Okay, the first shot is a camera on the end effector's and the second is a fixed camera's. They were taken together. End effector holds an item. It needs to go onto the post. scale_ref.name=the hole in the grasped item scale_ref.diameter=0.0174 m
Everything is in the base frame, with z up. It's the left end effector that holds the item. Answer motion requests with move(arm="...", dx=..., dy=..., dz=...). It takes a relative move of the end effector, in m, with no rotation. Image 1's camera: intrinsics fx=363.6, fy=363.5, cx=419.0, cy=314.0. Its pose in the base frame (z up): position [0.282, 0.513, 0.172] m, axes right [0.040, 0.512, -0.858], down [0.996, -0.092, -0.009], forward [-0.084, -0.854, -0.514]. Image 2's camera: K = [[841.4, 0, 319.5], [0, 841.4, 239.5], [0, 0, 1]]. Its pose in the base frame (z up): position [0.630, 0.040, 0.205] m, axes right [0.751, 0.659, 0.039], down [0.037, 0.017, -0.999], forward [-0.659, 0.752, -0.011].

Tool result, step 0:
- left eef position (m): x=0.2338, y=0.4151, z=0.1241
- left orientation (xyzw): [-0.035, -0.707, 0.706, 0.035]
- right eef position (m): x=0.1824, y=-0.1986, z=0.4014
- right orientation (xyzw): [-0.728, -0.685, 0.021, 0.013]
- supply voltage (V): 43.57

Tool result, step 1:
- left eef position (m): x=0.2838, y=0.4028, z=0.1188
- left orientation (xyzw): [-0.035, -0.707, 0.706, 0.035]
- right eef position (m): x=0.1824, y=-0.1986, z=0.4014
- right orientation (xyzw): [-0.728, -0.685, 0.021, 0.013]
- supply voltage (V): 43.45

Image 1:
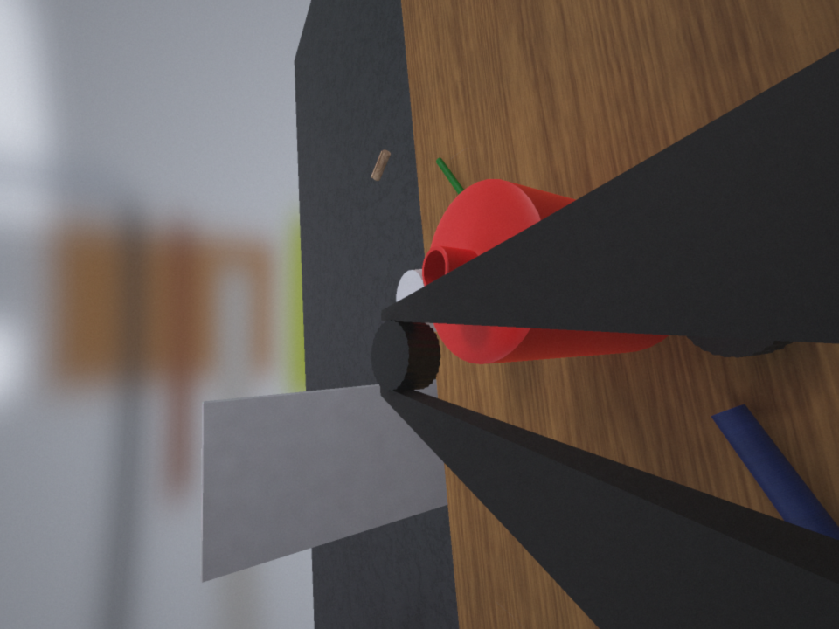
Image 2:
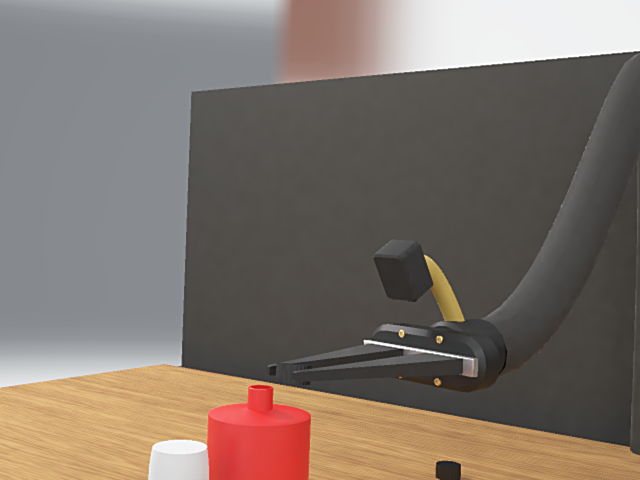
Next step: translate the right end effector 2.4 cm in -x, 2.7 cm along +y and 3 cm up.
move(arm="right", dx=-0.0240, dy=0.0270, dz=0.0300)
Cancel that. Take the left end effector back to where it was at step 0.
move(arm="left", dx=-0.0500, dy=0.0123, dz=0.0053)
